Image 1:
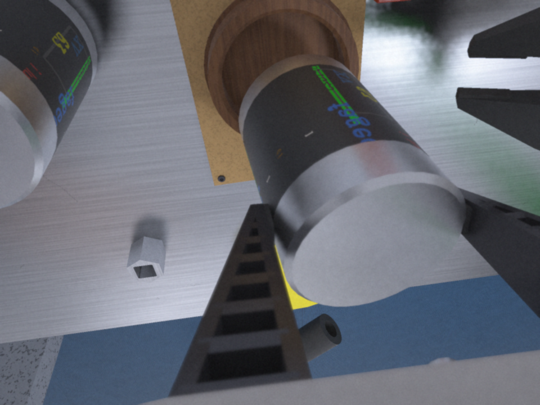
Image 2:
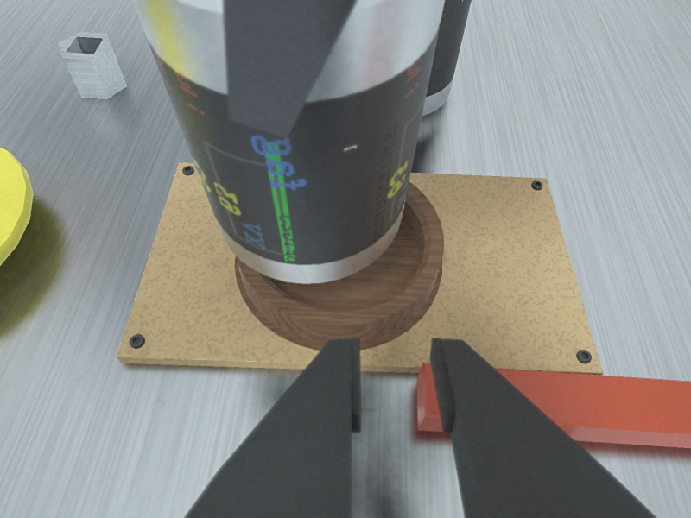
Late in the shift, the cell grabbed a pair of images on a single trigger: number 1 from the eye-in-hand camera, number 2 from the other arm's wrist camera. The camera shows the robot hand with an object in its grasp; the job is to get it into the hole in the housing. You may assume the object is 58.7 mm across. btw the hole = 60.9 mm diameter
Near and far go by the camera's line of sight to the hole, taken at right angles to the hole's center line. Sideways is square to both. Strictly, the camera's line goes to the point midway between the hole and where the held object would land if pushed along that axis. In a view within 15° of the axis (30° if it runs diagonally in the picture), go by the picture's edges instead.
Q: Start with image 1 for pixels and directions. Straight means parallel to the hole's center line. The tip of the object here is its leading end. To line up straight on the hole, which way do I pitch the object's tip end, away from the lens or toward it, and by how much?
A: Away from the lens, 2°

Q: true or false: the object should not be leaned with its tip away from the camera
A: false

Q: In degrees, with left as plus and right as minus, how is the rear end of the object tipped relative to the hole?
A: -5°

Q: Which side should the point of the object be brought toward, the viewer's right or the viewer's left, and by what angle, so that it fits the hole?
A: The viewer's right, 5°

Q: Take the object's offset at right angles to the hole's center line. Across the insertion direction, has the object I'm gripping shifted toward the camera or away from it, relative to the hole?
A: It has shifted away from the camera.

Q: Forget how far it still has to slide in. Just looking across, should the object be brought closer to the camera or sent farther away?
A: closer

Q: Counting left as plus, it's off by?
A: -1.2 mm

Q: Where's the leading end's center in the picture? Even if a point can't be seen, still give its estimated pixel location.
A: [299, 114]

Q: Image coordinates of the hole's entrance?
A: [284, 80]

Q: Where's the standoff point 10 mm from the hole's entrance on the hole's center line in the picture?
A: [287, 89]

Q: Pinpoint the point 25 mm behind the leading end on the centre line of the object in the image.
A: [316, 143]

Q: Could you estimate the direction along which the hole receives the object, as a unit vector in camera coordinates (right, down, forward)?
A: [-0.12, -0.65, 0.75]

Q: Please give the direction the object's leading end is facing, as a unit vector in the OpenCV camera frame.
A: [-0.22, -0.65, 0.73]

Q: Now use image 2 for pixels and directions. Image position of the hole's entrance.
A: [340, 232]

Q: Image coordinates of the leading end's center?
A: [310, 204]

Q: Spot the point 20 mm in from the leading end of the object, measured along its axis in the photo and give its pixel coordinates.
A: [307, 163]

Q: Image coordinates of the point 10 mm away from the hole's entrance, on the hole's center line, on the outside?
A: [340, 213]

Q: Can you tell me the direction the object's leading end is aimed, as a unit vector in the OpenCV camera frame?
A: [-0.03, 0.50, 0.87]

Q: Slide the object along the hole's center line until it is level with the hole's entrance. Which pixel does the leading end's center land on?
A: [312, 239]

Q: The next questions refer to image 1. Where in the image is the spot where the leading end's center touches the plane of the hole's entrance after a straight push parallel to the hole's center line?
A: [293, 97]

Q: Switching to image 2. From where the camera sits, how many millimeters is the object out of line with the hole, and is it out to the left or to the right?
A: 9.9 mm, to the left

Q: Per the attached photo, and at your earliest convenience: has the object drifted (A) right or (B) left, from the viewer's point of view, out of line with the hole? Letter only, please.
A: B

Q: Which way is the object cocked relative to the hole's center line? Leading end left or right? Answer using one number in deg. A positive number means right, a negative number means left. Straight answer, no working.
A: 1

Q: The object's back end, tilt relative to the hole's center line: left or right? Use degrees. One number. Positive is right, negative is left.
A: -1
